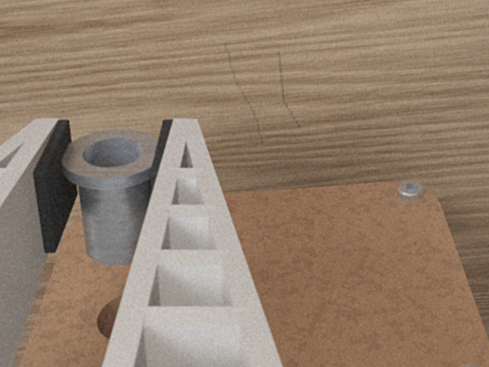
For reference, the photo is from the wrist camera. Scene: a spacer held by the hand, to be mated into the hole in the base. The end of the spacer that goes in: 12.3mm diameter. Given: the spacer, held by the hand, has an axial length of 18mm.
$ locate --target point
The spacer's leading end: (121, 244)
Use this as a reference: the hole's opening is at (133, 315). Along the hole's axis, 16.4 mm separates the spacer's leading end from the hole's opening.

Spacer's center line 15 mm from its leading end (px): (114, 169)
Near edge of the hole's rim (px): (138, 340)
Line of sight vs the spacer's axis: 55°
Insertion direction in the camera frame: [0.09, 0.88, 0.47]
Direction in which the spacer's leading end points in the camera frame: [0.00, 0.90, 0.45]
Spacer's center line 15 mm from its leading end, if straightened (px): (106, 170)
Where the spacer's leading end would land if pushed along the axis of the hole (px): (136, 316)
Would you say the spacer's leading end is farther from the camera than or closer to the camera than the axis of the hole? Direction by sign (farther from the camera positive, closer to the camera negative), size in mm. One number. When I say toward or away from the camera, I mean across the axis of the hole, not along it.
-0.4
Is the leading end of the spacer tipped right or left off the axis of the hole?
Left
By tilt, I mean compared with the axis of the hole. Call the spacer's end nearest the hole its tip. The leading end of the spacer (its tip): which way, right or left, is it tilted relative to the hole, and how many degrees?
Left, 5°
